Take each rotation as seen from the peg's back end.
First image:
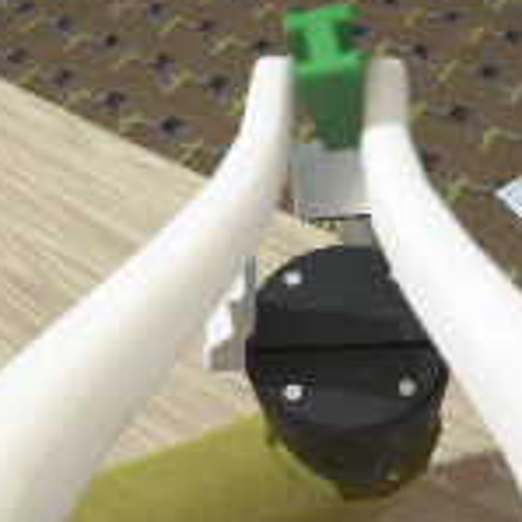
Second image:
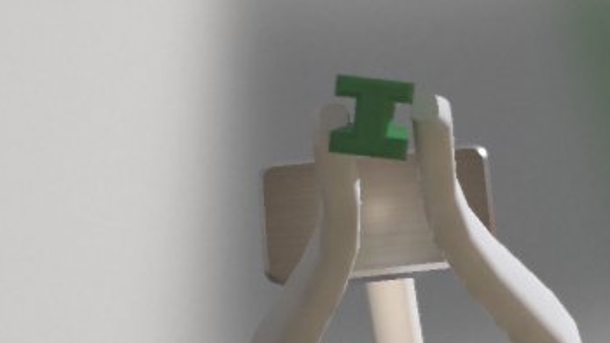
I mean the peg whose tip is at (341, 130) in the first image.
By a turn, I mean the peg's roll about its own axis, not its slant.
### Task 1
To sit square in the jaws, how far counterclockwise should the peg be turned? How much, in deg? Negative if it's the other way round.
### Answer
-13
